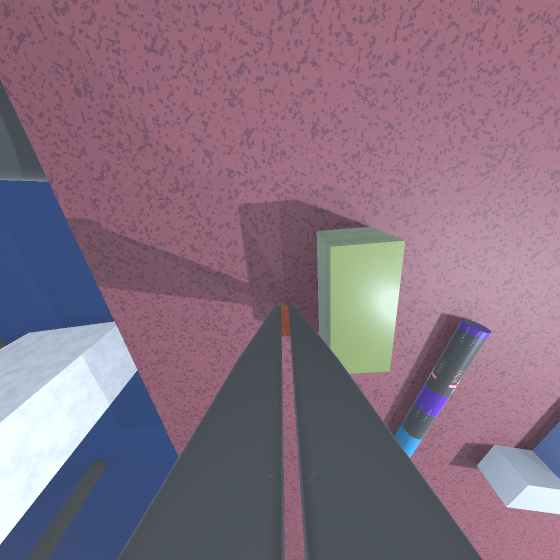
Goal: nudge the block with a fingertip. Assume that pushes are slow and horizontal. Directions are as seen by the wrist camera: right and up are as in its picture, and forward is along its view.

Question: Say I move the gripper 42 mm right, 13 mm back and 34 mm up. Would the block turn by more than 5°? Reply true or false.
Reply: true

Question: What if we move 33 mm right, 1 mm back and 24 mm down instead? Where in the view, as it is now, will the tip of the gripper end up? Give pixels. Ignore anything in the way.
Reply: (335, 346)

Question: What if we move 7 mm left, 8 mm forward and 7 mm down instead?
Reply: (274, 317)

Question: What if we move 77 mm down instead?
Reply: (284, 428)

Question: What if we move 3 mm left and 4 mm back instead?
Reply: (280, 309)

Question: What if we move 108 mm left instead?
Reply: (117, 309)

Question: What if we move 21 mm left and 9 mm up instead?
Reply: (251, 295)
